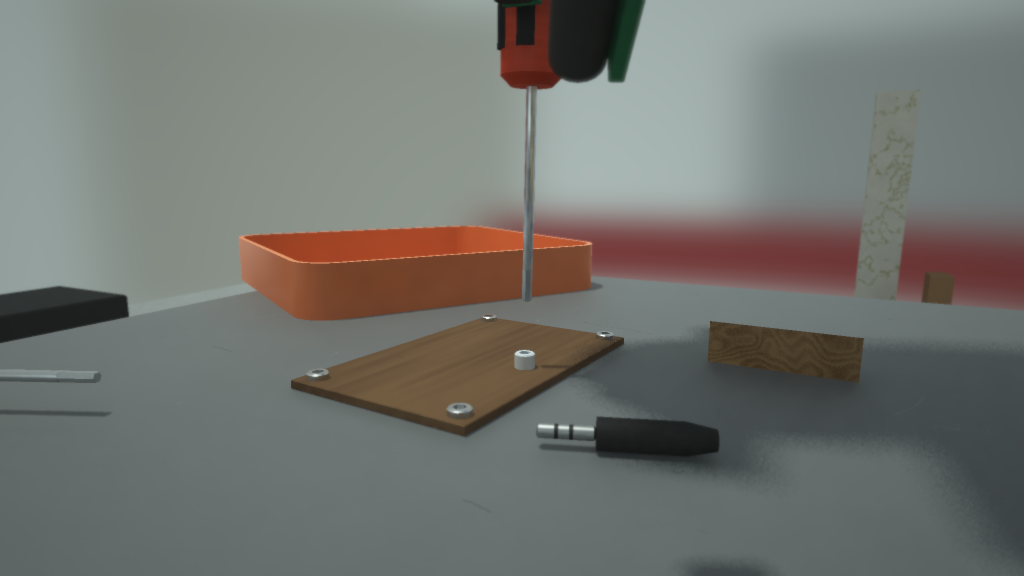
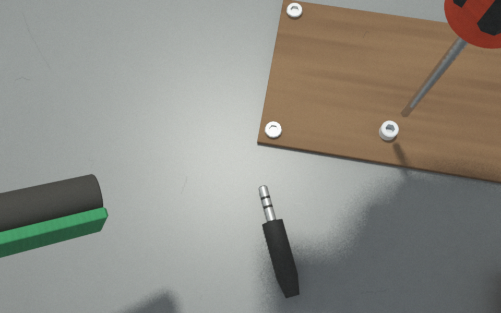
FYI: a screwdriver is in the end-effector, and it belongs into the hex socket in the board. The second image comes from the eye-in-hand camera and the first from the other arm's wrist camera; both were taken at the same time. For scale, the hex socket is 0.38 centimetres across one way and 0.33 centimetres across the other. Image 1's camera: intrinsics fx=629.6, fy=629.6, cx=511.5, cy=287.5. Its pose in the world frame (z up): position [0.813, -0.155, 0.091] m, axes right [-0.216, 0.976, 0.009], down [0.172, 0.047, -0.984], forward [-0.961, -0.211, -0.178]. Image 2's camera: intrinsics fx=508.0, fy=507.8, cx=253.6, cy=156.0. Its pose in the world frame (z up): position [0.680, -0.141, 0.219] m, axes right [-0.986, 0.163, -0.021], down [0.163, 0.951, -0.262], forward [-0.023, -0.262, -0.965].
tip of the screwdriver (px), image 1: [526, 300]
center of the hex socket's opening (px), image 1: [524, 352]
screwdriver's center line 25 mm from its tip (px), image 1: [528, 221]
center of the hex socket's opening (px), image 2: [390, 128]
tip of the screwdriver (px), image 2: [404, 113]
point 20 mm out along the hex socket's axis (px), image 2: [404, 110]
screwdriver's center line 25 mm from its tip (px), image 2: [426, 85]
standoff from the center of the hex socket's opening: 17 mm
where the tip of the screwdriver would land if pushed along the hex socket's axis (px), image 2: [393, 128]
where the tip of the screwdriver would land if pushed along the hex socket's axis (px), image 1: [526, 351]
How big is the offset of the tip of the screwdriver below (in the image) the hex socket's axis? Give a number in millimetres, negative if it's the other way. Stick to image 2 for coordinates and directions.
0
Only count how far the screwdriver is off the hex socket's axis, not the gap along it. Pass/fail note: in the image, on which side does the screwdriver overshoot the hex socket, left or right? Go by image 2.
Right
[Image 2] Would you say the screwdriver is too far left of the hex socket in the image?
No
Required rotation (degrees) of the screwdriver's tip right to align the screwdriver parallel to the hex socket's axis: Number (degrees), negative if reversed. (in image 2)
0
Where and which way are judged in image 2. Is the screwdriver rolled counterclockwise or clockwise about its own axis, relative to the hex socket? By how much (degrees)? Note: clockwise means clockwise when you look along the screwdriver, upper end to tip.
Unclear from this view: somewhere between 2° clockwise and 27° counterclockwise. A closer look or another angle would help.
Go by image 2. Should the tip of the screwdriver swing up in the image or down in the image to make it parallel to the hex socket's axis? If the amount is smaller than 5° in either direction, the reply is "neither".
neither
